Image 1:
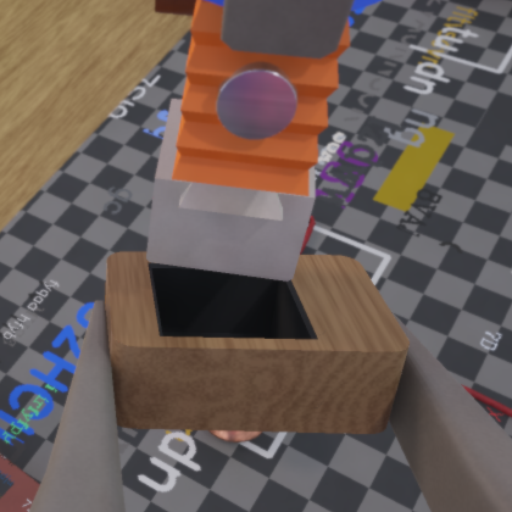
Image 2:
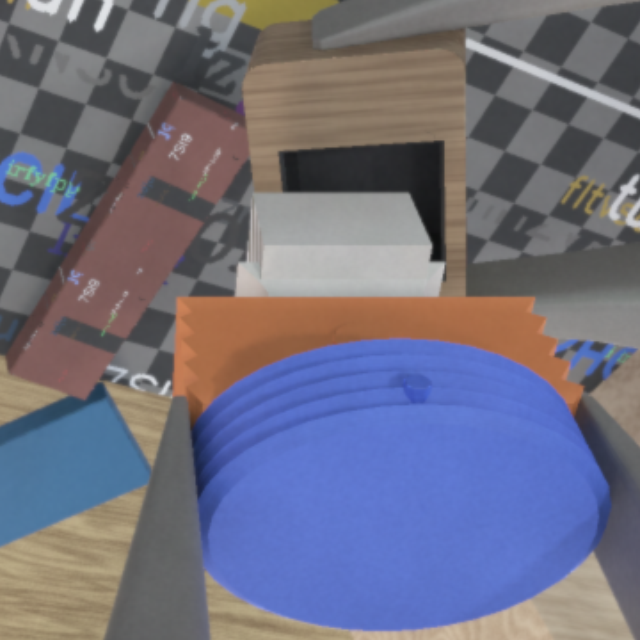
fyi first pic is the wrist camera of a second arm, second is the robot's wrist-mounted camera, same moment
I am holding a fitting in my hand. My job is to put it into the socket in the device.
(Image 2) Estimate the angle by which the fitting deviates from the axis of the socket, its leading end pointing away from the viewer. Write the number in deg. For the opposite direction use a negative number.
3

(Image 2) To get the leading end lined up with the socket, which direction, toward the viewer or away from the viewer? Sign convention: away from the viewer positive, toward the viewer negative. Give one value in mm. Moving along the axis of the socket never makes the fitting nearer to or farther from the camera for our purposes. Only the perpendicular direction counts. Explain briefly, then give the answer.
Image 2: leading end at [320, 257], socket at [363, 217]
Image 1: leading end at [222, 229], socket at [226, 298]
Let g be the gap along the axis, d the offset away from image 2's camera, and s the offset to the right in image 2
s ≈ -6.8 mm
In image 2 it looks 8.2 mm out along the axis: 0.49 g + 0.87 d + 0.02 s = 8.2
In image 1 it looks 14.0 mm out along the axis: 0.87 g - 0.01 d - 0.49 s = 14.0
Solving: g = 12.3 mm, d = 2.7 mm
Final answer: -2.7

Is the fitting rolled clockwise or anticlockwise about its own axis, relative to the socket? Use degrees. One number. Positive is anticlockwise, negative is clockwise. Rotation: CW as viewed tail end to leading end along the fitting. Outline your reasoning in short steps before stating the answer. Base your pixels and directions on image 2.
Across its leading end, its midline runs from [249, 257] to [392, 257]
Matched to the socket, that would run from [249, 269] to [392, 246]
So it's rolled about 11° clockwise
Final answer: -11

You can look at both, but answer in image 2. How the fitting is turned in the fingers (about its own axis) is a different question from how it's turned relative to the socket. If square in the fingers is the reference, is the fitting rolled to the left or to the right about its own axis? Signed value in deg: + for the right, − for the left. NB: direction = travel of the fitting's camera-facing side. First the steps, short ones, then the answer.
Across its leading end, its midline runs from [249, 257] to [392, 257]
Square in the fingers, that would run from [249, 257] to [392, 257]
So it's rolled about 0°
Final answer: 0
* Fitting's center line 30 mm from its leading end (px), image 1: [246, 99]
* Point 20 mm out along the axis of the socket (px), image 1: [238, 209]
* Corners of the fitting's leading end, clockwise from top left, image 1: [164, 183], [288, 199], [287, 281], [149, 262]
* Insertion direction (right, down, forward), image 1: [0.00, 0.86, 0.52]
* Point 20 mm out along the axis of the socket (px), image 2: [356, 272]
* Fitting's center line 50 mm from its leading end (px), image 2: [368, 419]
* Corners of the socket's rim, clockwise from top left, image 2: [282, 154], [439, 144], [441, 277], [295, 282]
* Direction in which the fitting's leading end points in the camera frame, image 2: [0.00, -0.60, 0.80]
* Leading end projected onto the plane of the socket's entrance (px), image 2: [326, 224]
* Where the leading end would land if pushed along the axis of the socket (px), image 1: [215, 281]
